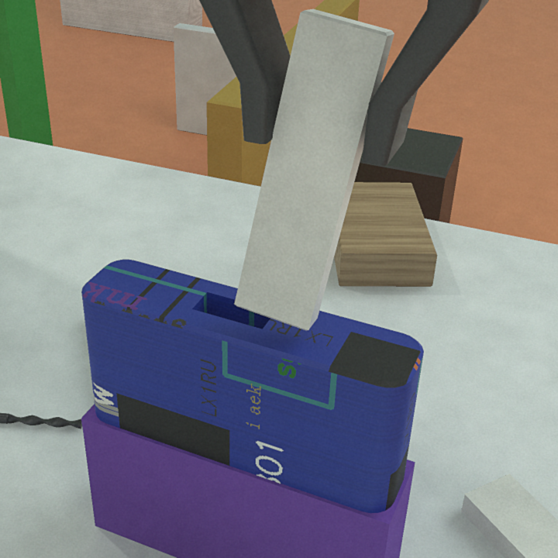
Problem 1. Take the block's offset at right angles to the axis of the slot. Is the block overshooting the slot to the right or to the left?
right
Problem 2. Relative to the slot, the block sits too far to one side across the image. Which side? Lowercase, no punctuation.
right
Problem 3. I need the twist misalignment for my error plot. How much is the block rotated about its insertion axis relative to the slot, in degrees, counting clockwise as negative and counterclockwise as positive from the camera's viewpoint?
4°
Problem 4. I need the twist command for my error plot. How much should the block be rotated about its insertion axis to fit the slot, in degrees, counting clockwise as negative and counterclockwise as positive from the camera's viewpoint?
-4°
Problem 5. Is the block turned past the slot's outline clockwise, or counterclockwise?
counterclockwise
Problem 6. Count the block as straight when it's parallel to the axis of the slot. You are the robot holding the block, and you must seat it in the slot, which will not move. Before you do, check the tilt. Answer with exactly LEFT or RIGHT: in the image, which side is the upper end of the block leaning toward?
RIGHT
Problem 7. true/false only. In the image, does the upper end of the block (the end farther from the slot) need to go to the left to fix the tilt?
true
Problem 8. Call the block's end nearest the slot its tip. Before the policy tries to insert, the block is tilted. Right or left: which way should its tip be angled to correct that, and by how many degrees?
Right, 11 degrees
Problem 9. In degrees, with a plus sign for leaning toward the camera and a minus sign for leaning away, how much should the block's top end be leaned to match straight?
+10°
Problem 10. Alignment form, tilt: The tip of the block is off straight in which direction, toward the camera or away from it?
The tip is off straight by 10° toward the camera.
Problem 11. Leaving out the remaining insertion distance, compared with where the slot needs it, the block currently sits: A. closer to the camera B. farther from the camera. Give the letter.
A
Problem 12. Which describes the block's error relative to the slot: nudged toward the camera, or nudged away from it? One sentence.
It's nudged toward the camera.
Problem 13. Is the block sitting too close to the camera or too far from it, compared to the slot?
Too close
